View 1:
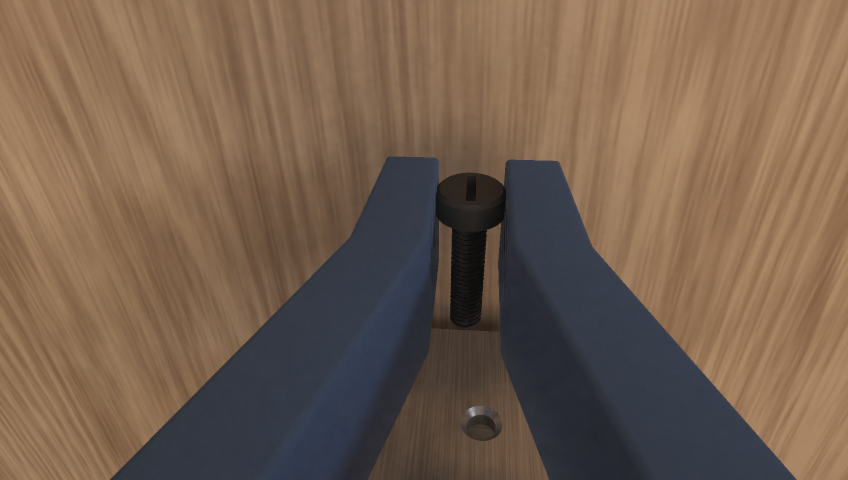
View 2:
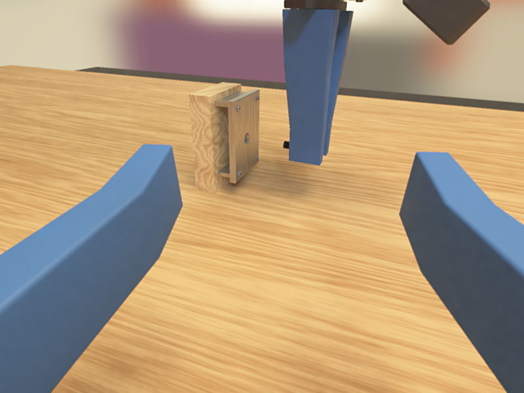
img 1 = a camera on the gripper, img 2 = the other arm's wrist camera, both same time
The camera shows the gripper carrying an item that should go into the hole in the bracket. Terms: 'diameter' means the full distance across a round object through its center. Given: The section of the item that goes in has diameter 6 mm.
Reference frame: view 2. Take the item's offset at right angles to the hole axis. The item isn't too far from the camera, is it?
Yes, it is.

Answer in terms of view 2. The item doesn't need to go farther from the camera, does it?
No, it doesn't.

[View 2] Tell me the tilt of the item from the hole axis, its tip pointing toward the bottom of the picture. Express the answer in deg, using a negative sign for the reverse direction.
0
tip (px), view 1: [465, 318]
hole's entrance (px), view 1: [481, 422]
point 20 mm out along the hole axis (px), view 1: [486, 357]
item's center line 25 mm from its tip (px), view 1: [470, 206]
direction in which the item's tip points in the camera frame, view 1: [0.01, 0.81, 0.58]
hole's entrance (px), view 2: [246, 138]
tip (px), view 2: [284, 144]
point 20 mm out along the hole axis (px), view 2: [271, 142]
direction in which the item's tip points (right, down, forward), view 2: [-0.93, -0.19, 0.32]
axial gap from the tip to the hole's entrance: 28.1 mm
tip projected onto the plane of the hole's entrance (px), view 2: [249, 139]
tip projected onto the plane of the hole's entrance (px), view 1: [461, 414]
